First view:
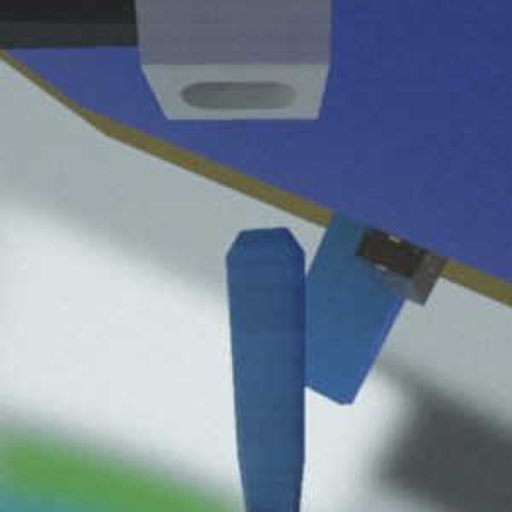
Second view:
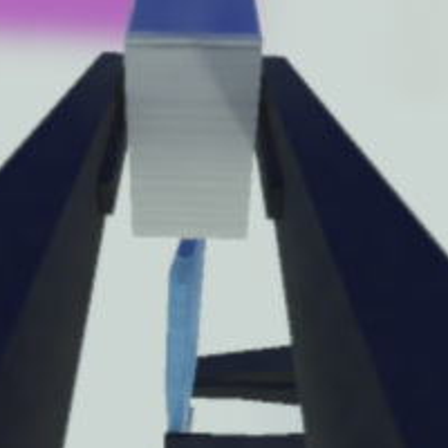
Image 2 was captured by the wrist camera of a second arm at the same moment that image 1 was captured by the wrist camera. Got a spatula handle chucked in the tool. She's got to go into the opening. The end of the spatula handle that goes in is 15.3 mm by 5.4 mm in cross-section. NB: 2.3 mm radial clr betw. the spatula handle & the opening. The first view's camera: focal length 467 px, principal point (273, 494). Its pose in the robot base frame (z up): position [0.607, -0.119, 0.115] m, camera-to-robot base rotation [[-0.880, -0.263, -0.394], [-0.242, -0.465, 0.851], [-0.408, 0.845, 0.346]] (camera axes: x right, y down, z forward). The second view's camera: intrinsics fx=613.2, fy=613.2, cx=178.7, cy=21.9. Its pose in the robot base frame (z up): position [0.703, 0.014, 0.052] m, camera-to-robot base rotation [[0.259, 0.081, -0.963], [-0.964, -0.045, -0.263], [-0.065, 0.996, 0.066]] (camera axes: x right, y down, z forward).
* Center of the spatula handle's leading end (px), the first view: (263, 229)
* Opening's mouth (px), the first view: (239, 96)
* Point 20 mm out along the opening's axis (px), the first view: (242, 229)
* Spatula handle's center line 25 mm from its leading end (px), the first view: (268, 369)
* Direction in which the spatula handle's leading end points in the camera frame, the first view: [-0.03, -0.93, -0.36]
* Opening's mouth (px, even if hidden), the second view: (190, 178)
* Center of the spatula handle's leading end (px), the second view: (188, 240)
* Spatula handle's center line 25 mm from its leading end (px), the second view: (184, 318)
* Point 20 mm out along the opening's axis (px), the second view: (188, 255)
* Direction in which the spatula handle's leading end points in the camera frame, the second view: [0.03, -0.87, -0.49]
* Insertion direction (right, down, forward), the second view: [0.01, -0.88, -0.47]
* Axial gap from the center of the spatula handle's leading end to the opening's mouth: 20.0 mm
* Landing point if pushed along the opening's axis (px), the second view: (190, 164)
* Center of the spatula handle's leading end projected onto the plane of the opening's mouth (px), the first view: (262, 96)
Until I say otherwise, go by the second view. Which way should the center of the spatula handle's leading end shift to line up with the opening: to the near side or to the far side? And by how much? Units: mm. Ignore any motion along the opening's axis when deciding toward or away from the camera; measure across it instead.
Near side, 3.9 mm
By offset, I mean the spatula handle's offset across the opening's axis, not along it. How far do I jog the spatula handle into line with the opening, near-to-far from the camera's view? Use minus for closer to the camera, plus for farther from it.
-3.9 mm
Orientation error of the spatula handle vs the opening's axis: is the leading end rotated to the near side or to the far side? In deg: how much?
Near side, 1°
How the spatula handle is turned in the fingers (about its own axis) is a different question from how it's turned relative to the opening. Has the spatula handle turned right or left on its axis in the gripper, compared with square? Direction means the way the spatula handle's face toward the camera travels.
Left
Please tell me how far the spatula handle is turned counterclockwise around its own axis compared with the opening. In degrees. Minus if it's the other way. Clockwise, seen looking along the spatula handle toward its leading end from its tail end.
+14
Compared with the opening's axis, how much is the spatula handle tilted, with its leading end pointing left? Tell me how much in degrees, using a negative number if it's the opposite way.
-1
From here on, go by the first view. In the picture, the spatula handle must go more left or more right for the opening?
More left
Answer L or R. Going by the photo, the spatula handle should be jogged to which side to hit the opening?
L
